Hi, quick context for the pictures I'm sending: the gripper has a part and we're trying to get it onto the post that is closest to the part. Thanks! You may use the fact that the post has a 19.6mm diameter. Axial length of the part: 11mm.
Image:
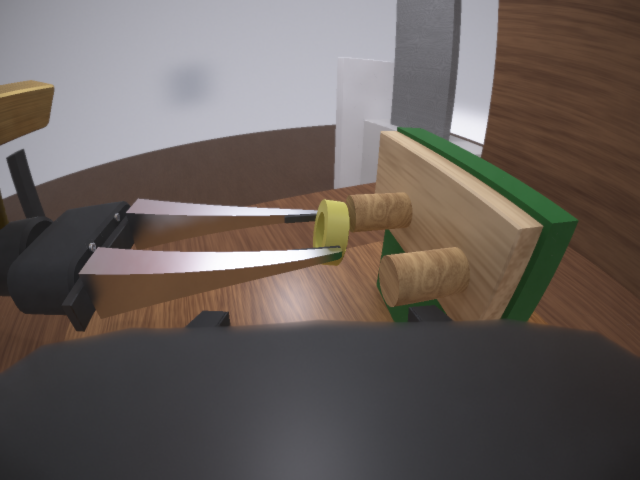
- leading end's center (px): (339, 234)
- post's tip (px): (350, 213)
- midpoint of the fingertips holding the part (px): (331, 231)
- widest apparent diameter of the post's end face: 37 px
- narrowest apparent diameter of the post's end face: 10 px
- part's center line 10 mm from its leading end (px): (321, 231)
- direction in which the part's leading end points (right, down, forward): [0.97, 0.10, 0.21]
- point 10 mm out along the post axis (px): (331, 215)
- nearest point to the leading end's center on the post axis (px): (340, 214)
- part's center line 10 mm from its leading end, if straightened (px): (321, 235)
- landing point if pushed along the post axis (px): (349, 233)
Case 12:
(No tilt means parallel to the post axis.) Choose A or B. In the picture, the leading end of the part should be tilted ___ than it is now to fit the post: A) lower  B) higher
B
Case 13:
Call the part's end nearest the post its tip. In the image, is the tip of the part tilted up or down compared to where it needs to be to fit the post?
down
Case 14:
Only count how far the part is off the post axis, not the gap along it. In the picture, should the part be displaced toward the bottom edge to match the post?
No
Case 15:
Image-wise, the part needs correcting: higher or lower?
Higher
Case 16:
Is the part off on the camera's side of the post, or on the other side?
the other side
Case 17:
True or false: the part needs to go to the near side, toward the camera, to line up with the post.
True
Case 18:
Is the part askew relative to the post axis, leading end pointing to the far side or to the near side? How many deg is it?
far side, 3°
